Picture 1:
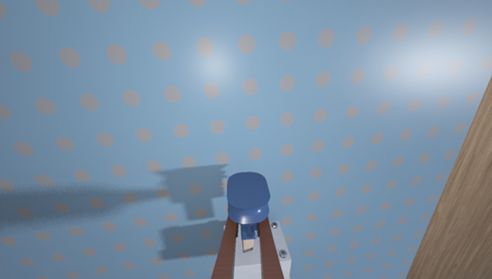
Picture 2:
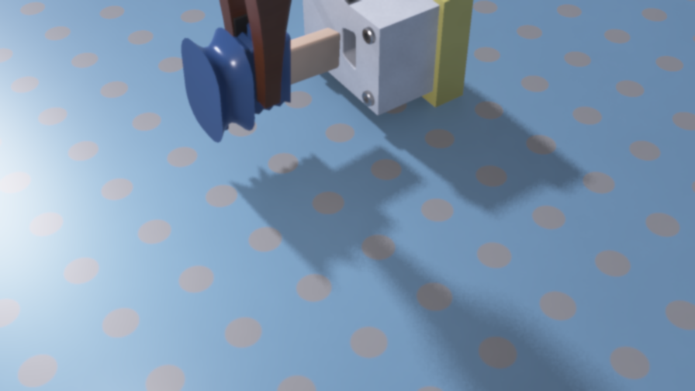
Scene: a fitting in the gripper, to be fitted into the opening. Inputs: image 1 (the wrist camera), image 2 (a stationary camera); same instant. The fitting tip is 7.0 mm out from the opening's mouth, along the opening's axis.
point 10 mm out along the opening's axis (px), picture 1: (247, 235)
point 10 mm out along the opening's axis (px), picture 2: (327, 55)
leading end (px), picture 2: (333, 45)
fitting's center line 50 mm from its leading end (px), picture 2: (219, 85)
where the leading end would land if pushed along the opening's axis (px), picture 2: (348, 39)
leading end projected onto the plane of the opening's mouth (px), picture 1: (247, 246)
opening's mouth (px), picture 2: (348, 46)
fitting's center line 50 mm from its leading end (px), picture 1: (247, 195)
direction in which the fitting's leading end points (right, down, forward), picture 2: [0.82, -0.37, 0.43]
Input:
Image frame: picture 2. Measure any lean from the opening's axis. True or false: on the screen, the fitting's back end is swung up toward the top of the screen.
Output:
True
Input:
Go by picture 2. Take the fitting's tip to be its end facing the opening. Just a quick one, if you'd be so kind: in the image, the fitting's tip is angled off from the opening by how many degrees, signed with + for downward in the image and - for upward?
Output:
+2°
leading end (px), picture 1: (247, 240)
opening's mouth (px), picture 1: (247, 243)
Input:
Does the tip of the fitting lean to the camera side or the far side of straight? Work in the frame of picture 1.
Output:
It leans to the far side, by 3°.
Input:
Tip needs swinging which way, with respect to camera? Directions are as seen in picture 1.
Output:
Toward the camera.
